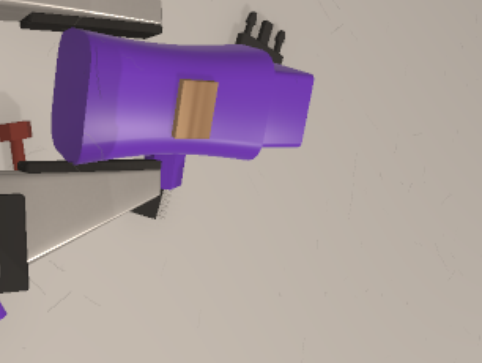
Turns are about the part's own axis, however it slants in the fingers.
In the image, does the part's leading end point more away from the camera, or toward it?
Away
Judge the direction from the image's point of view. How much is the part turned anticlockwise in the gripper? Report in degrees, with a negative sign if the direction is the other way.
-16
